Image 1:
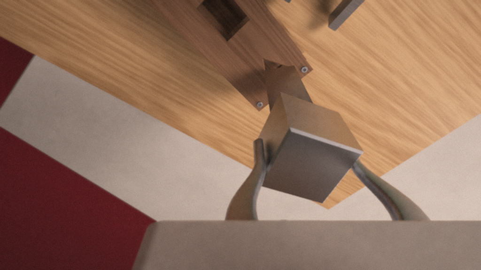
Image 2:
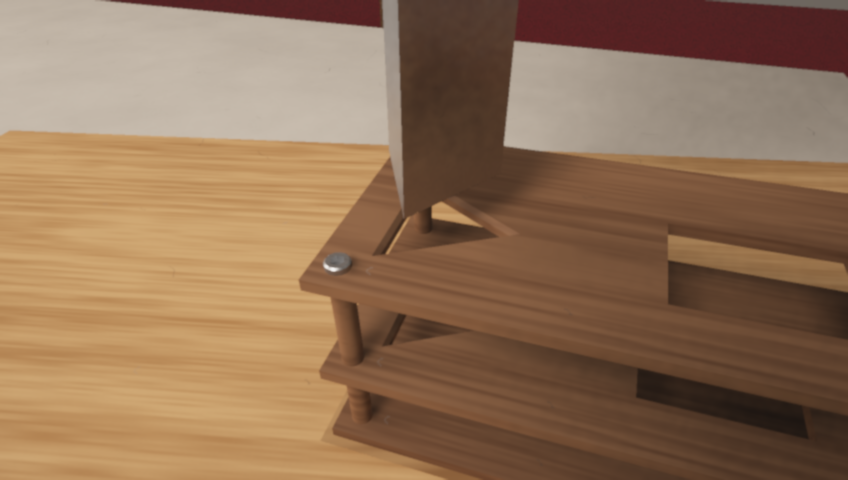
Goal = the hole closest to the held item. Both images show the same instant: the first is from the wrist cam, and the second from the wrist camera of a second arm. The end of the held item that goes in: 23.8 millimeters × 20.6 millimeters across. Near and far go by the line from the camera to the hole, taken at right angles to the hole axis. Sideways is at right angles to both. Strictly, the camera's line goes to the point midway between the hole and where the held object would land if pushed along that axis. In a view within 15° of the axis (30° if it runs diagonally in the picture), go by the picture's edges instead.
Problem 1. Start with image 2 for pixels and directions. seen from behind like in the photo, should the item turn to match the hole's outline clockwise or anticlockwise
clockwise
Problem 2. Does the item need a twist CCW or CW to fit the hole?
It needs a 28° twist CW.
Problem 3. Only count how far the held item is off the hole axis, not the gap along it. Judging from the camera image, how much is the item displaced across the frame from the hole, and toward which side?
1.1 mm toward the left
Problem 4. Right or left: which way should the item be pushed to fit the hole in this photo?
It should be pushed to the right.
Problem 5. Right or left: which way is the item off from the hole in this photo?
It's off to the left.
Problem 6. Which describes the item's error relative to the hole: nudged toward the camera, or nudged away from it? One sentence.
It's nudged toward the camera.
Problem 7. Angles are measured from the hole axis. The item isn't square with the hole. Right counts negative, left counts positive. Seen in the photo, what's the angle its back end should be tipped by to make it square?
2°
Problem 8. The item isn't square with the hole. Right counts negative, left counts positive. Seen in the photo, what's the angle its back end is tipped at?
-2°
